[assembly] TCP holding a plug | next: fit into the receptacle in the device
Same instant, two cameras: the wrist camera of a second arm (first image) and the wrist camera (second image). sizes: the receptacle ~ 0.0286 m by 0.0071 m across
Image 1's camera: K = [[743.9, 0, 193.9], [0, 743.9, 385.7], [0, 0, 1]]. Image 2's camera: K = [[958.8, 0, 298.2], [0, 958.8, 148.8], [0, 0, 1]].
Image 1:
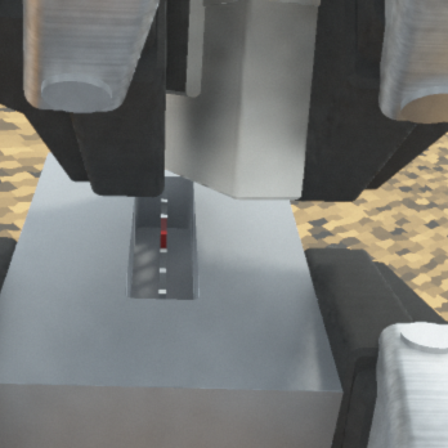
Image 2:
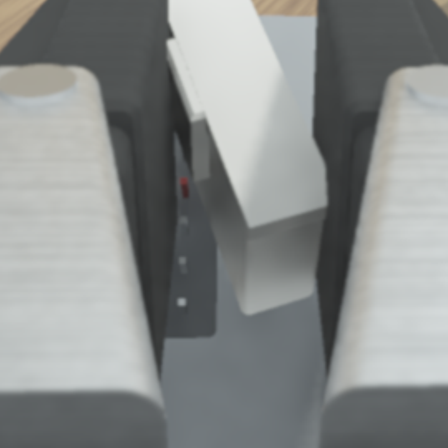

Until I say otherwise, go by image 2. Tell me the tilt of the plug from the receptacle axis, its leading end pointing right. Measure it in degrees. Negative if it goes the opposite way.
-2
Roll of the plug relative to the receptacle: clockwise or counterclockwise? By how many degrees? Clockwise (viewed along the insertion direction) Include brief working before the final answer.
Across its leading end, its midline runs from [196, 188] to [262, 170]
Matched to the receptacle, that would run from [195, 179] to [264, 179]
So it's rolled about 18° counterclockwise
Final answer: counterclockwise, 18°
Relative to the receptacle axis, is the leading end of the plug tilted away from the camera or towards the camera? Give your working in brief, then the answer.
If it were straight, the plug would be seen about 16° from end-on
It's seen about 32° from end-on
Its back end leans 32 - 16 = 16° away from the camera, so its leading end points towards the camera
Final answer: towards
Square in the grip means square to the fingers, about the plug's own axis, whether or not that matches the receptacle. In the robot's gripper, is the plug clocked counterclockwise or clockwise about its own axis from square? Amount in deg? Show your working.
Across its leading end, its midline runs from [196, 188] to [262, 170]
Square in the fingers, that would run from [195, 178] to [264, 179]
So it's rolled about 18° counterclockwise
Final answer: counterclockwise, 18°
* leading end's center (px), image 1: [211, 177]
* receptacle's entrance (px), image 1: [163, 229]
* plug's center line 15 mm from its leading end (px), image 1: [221, 18]
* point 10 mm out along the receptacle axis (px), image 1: [166, 138]
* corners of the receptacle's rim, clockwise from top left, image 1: [136, 174], [193, 177], [199, 300], [124, 298]
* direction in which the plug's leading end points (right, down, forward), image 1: [-0.06, 0.92, 0.39]
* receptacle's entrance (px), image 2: [182, 196]
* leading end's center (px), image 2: [230, 179]
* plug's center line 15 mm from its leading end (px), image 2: [232, 83]
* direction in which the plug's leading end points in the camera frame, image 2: [-0.07, 0.56, 0.83]
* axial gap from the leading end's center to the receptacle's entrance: 6.0 mm
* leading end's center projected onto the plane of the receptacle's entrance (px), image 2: [230, 195]
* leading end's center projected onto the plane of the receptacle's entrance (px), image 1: [208, 230]
